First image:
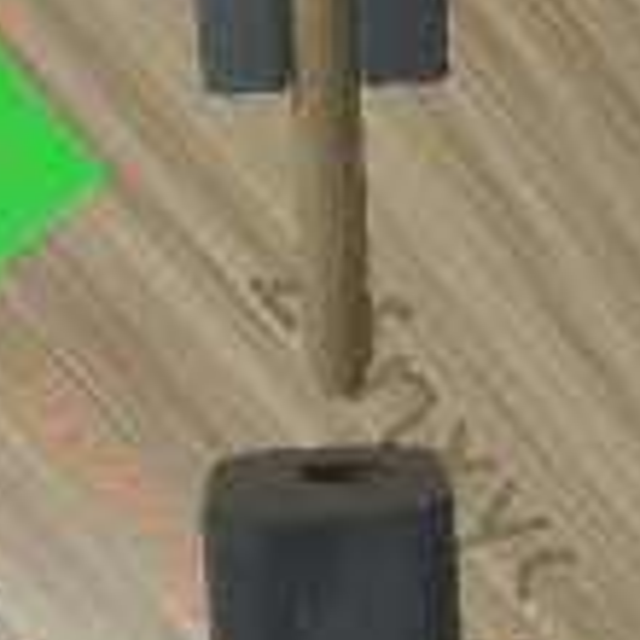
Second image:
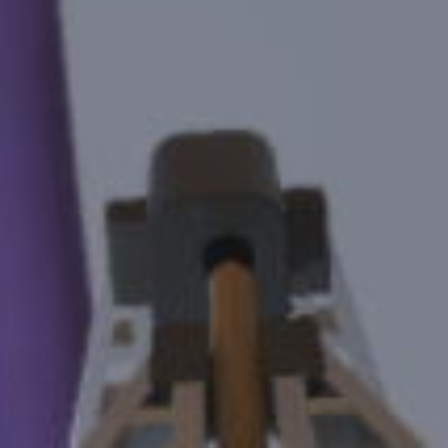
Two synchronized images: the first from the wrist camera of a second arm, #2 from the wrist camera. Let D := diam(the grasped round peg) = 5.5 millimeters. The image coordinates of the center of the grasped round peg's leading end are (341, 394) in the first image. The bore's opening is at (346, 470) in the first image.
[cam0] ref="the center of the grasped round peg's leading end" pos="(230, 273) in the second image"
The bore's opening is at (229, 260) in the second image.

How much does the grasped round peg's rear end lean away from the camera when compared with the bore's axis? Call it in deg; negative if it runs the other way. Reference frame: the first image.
0

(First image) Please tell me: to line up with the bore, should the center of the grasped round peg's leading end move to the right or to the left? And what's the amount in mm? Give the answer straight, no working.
0.0 mm
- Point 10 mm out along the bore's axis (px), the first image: (339, 348)
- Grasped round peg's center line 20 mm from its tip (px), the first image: (328, 146)
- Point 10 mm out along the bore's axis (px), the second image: (231, 289)
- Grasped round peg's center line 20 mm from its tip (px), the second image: (234, 338)
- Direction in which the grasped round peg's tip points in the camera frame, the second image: [0.03, -0.31, 0.95]
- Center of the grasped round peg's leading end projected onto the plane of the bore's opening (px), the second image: (229, 255)
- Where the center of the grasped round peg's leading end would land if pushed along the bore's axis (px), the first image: (345, 468)
